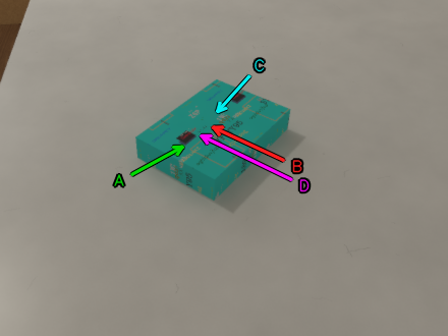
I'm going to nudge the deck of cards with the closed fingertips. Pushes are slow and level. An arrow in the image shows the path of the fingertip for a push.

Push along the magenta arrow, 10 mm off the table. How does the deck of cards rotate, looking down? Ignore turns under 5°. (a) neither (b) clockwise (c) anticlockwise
b
